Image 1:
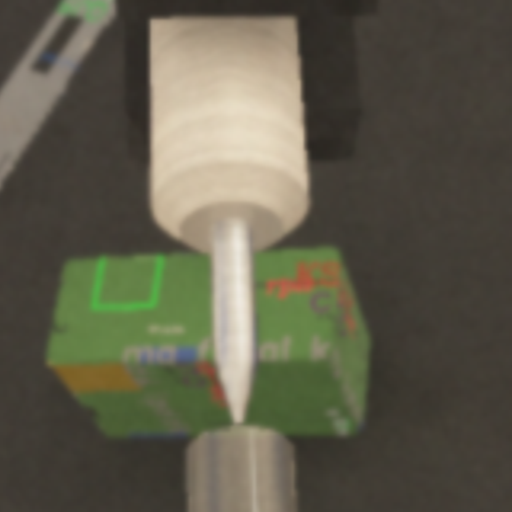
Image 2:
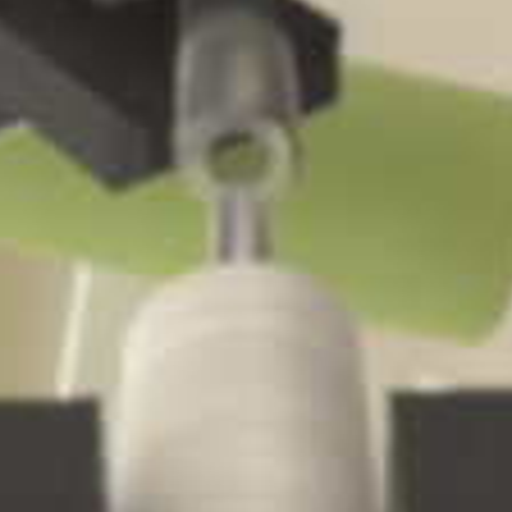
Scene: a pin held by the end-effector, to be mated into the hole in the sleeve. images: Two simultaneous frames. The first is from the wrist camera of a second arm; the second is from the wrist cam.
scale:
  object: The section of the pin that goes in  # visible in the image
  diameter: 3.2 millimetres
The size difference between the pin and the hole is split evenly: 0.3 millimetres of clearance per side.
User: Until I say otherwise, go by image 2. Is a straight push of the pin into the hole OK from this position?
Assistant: Yes. It's lined up and straight, so guide it straight in.
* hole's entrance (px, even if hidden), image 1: [239, 444]
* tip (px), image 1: [238, 424]
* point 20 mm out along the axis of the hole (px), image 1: [230, 198]
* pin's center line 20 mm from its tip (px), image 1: [229, 180]
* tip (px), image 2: [238, 174]
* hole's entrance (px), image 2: [238, 160]
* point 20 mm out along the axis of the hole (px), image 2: [243, 371]
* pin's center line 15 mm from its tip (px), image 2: [242, 329]
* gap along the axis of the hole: 1.5 mm
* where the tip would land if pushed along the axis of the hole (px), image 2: [238, 160]
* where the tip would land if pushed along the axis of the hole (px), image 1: [239, 444]
